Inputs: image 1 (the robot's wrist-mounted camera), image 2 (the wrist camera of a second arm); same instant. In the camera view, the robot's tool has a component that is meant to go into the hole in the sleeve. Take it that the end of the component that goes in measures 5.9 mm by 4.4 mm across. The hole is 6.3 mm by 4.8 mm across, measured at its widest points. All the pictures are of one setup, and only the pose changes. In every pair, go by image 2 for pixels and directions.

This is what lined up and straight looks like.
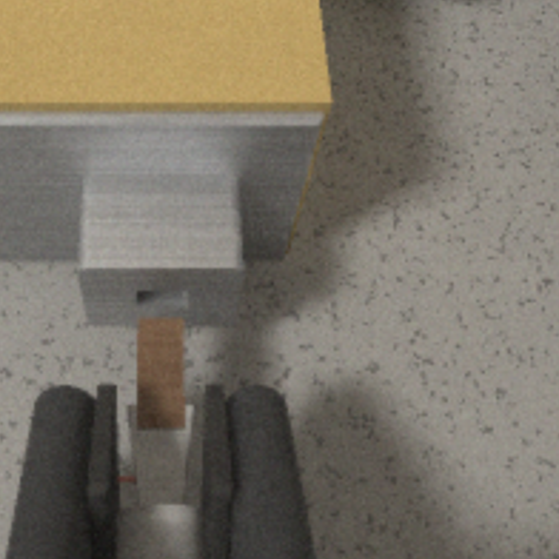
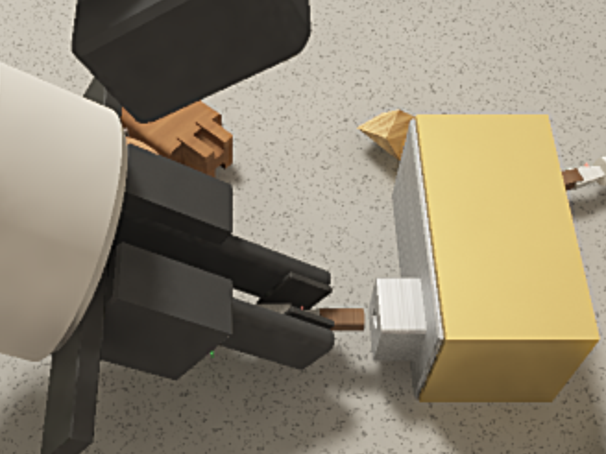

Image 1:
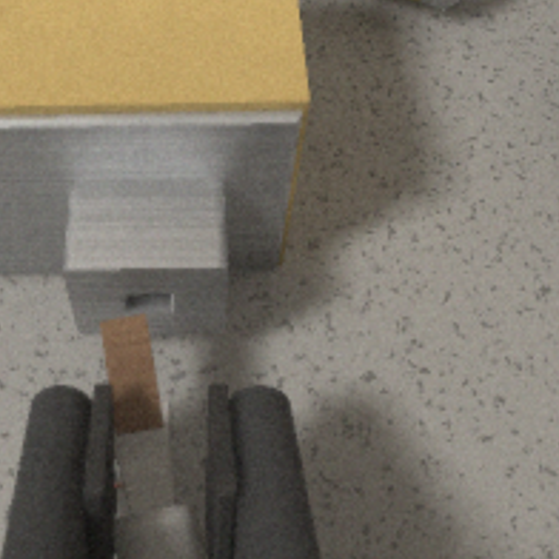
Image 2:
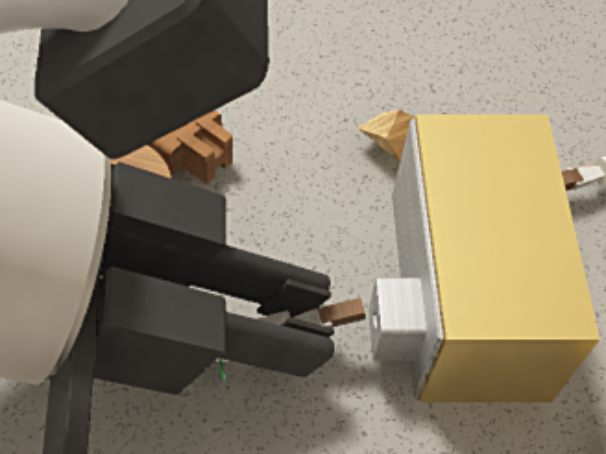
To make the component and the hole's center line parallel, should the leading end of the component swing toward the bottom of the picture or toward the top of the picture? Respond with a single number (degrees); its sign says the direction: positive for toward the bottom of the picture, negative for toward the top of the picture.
14
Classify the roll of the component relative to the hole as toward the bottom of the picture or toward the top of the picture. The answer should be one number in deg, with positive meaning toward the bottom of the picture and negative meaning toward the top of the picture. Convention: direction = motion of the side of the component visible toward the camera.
-1
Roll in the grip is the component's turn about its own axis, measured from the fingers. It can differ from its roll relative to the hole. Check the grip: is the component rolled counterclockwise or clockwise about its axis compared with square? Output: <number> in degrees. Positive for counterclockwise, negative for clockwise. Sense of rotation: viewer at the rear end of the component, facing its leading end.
2
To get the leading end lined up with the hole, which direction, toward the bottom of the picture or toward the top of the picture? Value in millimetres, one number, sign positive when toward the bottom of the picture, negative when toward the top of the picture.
3.7
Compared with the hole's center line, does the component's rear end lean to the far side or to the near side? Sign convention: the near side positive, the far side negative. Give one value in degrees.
-4
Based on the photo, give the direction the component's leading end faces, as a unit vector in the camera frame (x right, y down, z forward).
[0.97, -0.23, -0.09]

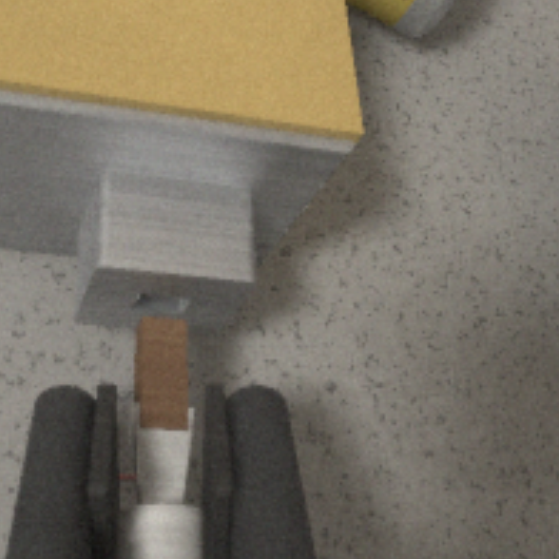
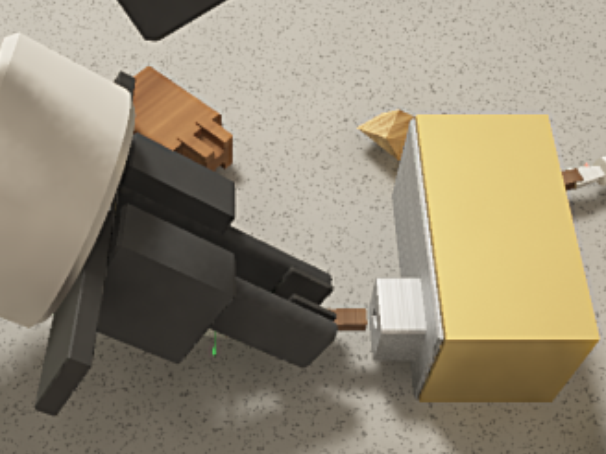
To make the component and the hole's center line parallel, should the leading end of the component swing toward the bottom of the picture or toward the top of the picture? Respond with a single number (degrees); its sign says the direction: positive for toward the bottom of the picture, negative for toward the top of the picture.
0
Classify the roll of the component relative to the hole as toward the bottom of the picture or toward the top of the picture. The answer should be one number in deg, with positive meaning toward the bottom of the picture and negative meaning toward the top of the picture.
0
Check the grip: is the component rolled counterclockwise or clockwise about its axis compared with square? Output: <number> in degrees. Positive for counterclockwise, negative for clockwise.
-14
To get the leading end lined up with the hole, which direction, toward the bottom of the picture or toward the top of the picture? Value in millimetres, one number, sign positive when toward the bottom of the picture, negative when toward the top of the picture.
0.0
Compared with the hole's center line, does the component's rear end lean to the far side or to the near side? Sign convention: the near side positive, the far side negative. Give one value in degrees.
0
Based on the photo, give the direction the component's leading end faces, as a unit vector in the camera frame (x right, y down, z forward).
[1.00, 0.00, 0.00]
